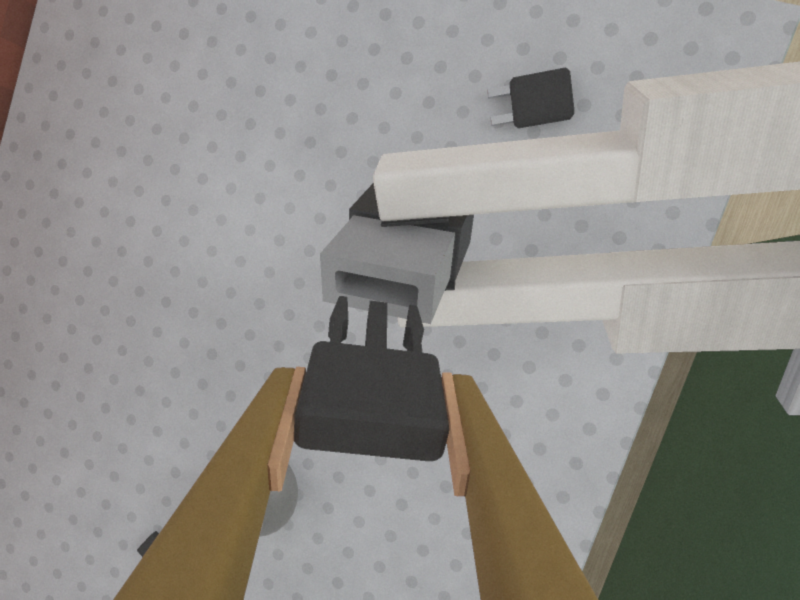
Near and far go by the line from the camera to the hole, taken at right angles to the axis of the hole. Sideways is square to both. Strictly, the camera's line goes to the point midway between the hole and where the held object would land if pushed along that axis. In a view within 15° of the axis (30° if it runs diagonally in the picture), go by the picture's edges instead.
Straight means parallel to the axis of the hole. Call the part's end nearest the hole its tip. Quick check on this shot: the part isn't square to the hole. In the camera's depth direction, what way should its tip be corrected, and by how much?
Toward the camera, 15°

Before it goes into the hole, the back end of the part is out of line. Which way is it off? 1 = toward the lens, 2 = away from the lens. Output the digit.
1

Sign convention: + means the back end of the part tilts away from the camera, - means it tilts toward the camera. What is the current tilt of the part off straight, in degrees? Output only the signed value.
-15

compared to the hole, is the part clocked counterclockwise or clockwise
clockwise

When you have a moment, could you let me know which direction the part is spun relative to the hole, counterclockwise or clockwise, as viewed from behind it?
Clockwise

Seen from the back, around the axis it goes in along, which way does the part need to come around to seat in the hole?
Counterclockwise

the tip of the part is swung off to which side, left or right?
left

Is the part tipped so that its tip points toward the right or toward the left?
Its tip points toward the left.

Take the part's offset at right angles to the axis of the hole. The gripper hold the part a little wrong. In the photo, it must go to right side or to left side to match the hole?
Left side

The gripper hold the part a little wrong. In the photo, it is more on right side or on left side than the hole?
Right side

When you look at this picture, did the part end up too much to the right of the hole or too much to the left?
right

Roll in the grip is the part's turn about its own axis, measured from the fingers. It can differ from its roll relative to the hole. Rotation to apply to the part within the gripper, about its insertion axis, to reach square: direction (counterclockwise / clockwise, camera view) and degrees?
counterclockwise, 5°

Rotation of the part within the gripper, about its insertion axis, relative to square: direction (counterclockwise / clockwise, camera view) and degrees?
clockwise, 5°
